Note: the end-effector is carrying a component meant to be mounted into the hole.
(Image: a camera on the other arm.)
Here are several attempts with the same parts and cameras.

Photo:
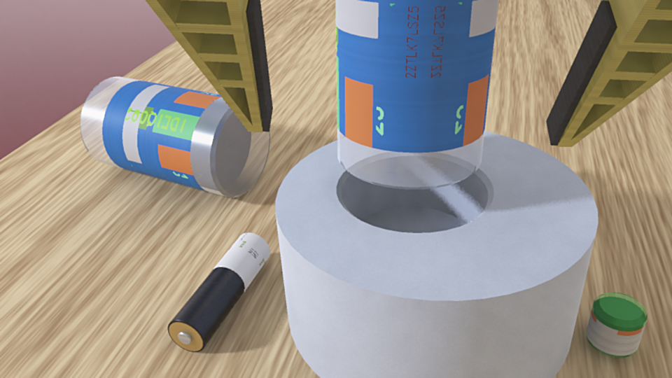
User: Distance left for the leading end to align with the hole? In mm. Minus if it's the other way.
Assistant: -3
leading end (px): (408, 159)
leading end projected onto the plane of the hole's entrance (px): (407, 182)

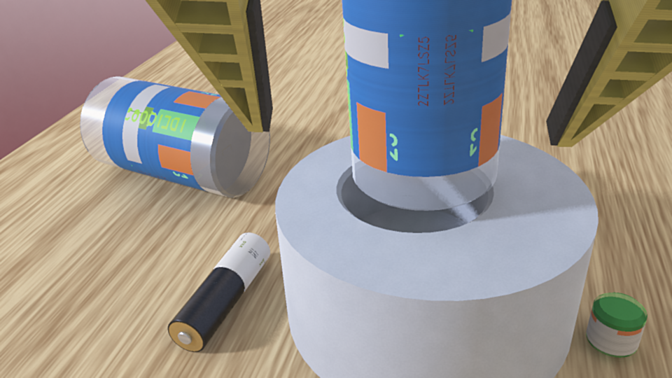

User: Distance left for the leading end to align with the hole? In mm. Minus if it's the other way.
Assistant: 4
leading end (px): (423, 174)
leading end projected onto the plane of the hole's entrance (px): (423, 185)

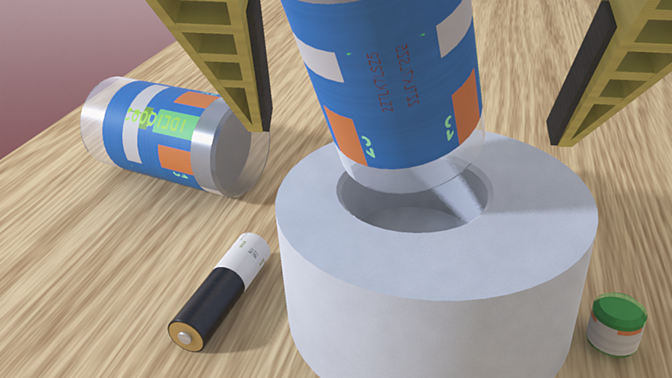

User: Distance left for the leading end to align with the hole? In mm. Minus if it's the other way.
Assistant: -2
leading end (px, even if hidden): (411, 140)
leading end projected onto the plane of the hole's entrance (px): (410, 183)

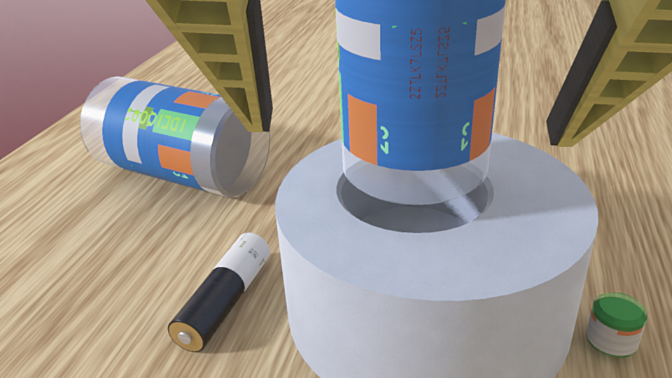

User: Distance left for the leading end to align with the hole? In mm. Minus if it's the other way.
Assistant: 0
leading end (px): (414, 167)
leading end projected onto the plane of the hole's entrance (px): (413, 186)
